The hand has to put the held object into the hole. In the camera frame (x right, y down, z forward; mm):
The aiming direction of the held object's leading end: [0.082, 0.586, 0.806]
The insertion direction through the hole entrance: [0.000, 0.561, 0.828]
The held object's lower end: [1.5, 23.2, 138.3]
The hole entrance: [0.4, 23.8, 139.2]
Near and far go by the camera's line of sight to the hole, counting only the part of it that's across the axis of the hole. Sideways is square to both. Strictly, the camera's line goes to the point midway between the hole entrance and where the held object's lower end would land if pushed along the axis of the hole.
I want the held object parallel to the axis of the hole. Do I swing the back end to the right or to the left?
right
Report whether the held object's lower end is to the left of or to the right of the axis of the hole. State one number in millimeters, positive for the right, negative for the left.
1.1
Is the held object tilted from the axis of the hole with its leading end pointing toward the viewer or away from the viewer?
toward
